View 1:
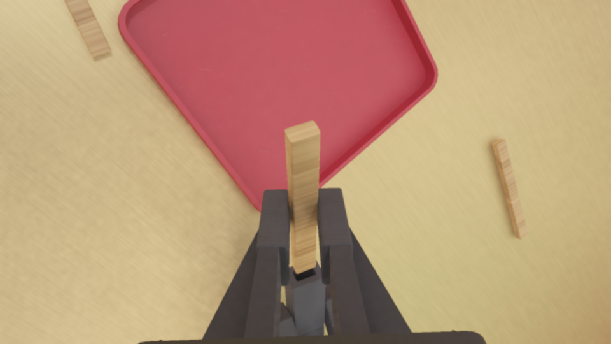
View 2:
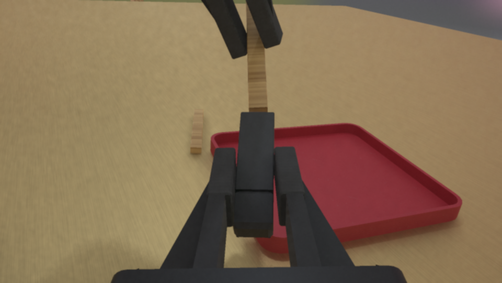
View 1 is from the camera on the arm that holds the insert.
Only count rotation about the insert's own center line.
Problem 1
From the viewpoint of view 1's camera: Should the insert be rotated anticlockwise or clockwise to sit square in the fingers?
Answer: clockwise
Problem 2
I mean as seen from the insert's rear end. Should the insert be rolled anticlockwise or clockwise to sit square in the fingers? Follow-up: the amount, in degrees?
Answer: 21° clockwise
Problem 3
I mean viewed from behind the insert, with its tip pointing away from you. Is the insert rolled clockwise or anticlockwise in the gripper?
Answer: anticlockwise
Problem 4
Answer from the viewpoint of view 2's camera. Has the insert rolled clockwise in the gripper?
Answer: yes
